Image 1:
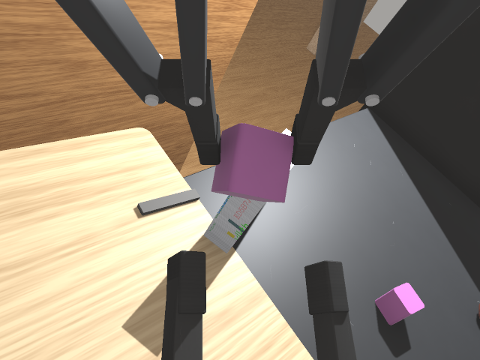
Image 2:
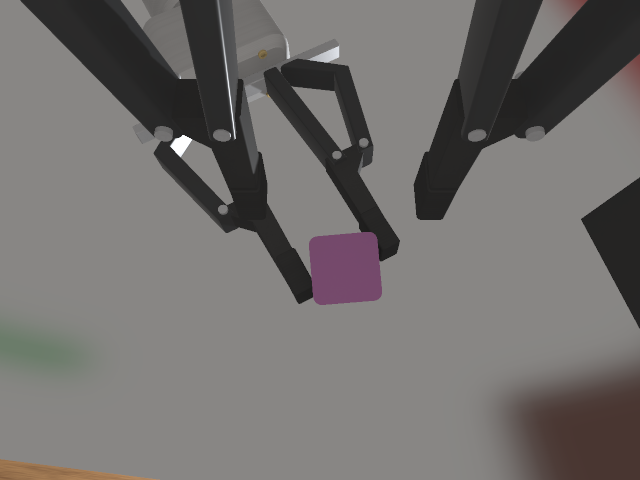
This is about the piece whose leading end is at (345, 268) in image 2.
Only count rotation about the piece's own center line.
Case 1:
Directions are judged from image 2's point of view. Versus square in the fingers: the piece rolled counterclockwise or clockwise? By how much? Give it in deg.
22° clockwise
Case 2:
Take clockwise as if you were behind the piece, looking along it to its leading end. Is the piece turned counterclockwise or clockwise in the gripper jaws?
counterclockwise
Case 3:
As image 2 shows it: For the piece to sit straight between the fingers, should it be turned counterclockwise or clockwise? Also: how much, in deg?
22° counterclockwise
